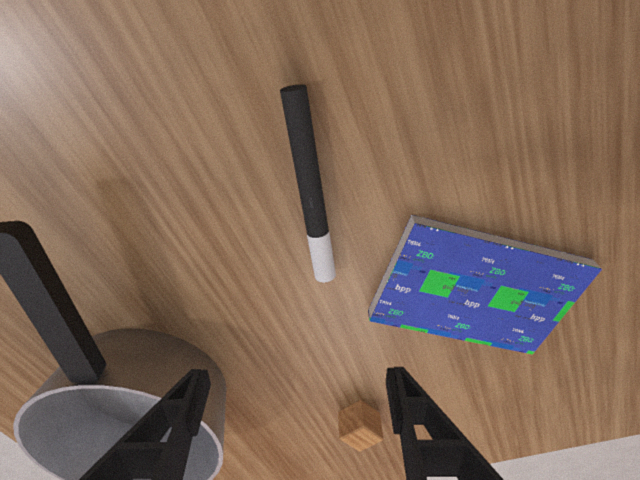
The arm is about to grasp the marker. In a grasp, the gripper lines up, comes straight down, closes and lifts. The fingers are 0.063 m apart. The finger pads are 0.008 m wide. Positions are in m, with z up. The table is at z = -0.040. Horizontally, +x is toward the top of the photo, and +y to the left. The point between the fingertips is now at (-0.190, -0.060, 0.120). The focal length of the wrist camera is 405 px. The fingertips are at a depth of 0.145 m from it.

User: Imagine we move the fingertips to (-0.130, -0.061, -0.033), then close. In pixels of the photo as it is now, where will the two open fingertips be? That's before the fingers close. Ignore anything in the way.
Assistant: (255, 96) and (362, 94)

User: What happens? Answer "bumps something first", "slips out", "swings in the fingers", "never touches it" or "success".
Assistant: success

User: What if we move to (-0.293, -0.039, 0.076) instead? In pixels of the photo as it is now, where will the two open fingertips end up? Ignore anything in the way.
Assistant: (217, 429) and (325, 428)

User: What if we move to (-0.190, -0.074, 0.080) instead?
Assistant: (262, 301) and (405, 299)
